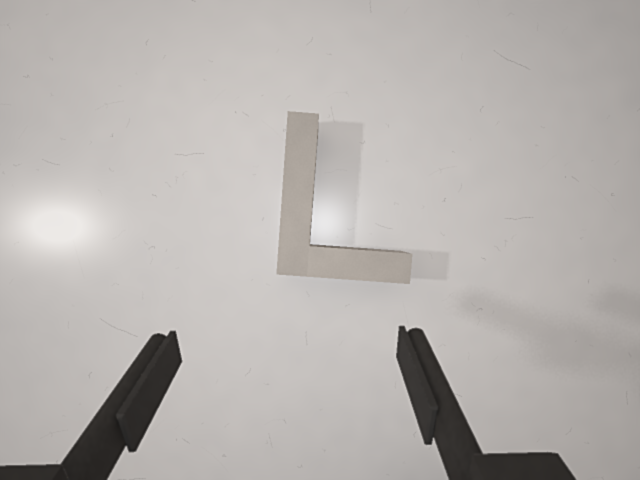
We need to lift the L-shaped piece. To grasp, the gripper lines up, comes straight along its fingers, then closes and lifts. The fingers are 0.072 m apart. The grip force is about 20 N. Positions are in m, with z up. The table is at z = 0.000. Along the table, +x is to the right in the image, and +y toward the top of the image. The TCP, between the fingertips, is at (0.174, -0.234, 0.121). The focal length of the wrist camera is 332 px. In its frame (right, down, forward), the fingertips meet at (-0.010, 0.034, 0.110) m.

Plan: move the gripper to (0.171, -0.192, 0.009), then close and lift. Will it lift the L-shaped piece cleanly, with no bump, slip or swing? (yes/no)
yes

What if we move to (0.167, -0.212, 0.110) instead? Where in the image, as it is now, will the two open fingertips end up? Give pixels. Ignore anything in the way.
(173, 275) and (371, 271)

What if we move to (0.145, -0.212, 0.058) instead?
(173, 260) and (312, 258)

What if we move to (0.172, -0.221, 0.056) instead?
(227, 277) and (363, 274)

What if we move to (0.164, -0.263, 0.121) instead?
(149, 433) and (365, 428)

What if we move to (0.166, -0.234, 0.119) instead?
(159, 343) and (372, 338)

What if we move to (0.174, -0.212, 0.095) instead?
(205, 271) and (381, 268)

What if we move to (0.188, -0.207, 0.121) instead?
(219, 265) and (437, 261)

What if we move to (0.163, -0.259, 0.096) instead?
(177, 385) and (353, 381)
